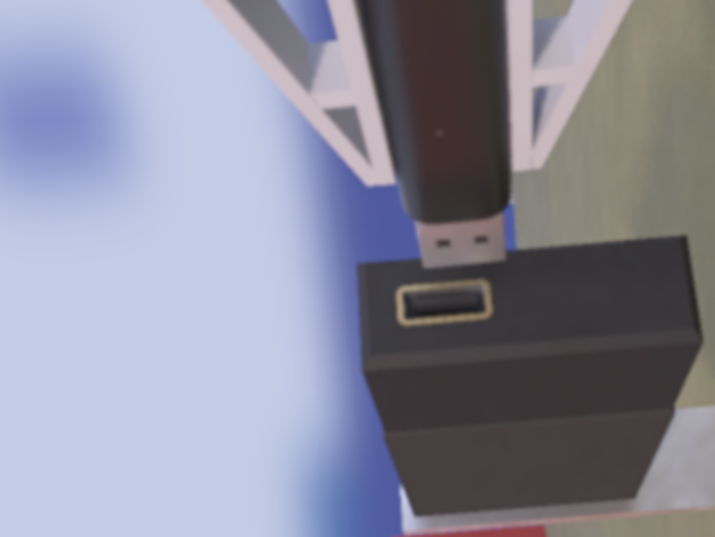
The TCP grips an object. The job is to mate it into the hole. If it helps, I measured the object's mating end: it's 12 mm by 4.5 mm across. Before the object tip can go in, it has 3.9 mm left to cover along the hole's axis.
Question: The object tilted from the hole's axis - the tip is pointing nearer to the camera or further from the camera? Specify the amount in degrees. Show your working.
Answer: If it were straight, the object would be seen about 32° from end-on
It's seen about 35° from end-on
Its tail end leans 35 - 32 = 3° further from the camera, so its tip points nearer to the camera
Answer: nearer, 3°
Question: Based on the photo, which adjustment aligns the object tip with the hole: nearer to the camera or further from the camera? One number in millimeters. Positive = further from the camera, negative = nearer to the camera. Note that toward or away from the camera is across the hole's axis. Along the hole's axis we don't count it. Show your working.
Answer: Tip at [464, 251], hole at [444, 302]
Gap along the axis ≈ 3.9 mm
Pushed straight in, it lands at [465, 265]
Its miss has a component of 33.7 px further from the camera
Scale that way ≈ 5.99 px/mm
Offset = 33.7 / 5.99 = 5.6 mm
Answer: -5.6
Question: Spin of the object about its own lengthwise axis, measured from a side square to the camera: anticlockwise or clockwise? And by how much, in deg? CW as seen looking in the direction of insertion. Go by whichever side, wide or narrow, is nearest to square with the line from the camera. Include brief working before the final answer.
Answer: Across its tip, its midline runs from [423, 255] to [505, 247]
Square to the camera, that would run from [423, 257] to [504, 246]
So it's rolled about 2° clockwise
Answer: clockwise, 2°
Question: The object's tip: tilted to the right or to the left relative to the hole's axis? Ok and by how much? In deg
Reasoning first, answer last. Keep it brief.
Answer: Tip at [464, 251]
30 mm back along its center line: [444, 97]
If it were straight, that would be at [451, 107]
The difference has a component of 5.0 px to the left
At about 8.75 px/mm, that's 5.0 / 8.75 = 0.6 mm
Its tail end leans asin(0.6 / 30) = 1° that way, so its tip points to the right
Answer: right, 1°
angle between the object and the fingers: 0°
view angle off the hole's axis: 29°
